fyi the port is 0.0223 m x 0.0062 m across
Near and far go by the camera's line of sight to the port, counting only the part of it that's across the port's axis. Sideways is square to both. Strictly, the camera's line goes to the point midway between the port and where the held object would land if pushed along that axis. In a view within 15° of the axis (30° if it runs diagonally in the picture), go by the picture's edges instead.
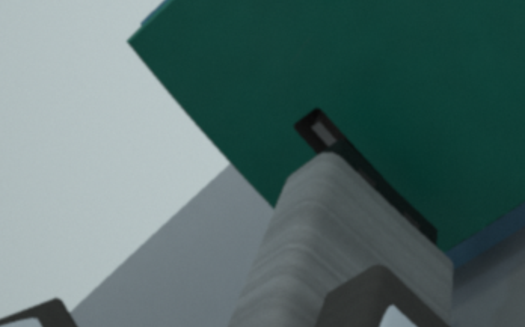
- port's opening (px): (350, 166)
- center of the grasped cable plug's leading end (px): (378, 195)
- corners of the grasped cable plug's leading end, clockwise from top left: (314, 156), (342, 136), (440, 230), (412, 248)
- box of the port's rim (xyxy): [291, 105, 409, 222]
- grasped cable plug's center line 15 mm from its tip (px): (365, 256)
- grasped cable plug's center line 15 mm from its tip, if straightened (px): (361, 250)
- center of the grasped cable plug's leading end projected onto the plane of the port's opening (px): (385, 173)
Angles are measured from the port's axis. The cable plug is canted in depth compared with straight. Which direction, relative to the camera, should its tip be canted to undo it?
Away from the camera
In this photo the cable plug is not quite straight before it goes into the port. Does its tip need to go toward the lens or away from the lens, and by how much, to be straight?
Away from the lens, 3°
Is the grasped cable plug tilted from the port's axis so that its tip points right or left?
left
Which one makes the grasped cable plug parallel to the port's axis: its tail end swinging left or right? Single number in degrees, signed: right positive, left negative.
-3
